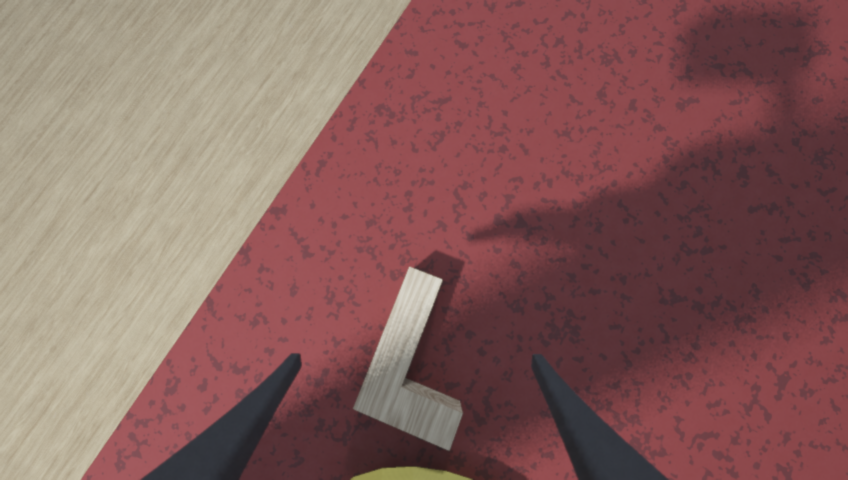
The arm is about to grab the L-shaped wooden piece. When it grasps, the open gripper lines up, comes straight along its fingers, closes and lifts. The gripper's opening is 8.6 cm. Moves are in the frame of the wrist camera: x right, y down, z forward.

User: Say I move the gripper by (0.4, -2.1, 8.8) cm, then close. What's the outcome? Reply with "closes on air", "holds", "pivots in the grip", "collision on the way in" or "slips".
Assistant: slips

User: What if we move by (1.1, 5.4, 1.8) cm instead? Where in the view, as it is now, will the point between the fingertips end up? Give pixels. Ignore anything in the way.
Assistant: (442, 472)

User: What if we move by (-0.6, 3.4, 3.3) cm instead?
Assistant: (405, 407)
